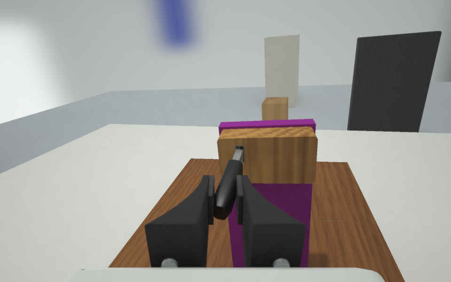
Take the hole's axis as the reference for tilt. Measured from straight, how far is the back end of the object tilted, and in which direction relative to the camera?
10.9°, away from the camera
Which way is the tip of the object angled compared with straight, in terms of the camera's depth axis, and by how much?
Toward the camera, 10.9°
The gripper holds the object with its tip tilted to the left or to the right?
The tip is tilted to the right.
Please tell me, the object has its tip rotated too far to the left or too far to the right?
Too far to the right.
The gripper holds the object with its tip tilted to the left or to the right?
The tip is tilted to the right.
